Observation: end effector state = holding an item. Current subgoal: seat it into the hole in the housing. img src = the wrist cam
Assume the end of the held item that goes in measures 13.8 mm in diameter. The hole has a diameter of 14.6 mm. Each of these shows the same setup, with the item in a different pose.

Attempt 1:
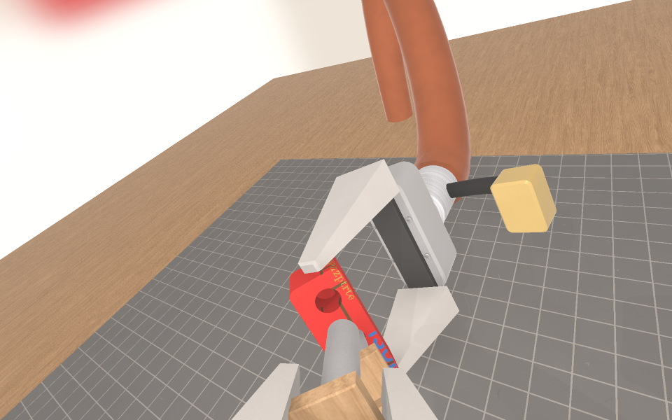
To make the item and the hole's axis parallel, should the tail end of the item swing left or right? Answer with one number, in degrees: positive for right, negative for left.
+11
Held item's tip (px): (343, 333)
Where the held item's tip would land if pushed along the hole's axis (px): (332, 295)
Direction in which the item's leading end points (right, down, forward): [0.05, -0.23, 0.97]

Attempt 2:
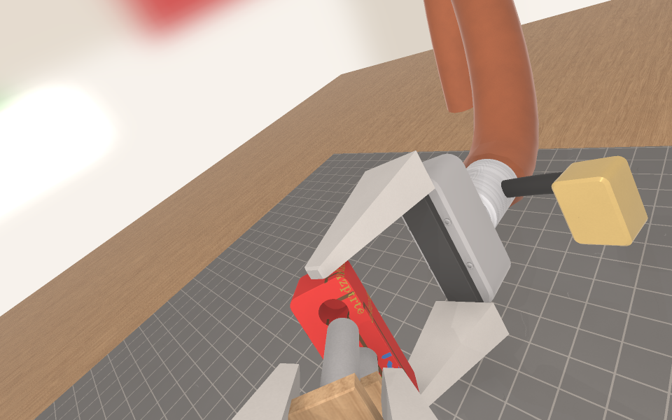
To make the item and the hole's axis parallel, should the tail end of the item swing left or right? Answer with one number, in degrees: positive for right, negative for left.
0
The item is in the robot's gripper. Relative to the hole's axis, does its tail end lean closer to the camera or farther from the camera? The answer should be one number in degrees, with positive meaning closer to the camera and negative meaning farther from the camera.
-1
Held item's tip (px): (343, 331)
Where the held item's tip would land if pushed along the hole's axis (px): (343, 316)
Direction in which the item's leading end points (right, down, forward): [0.05, -0.25, 0.97]
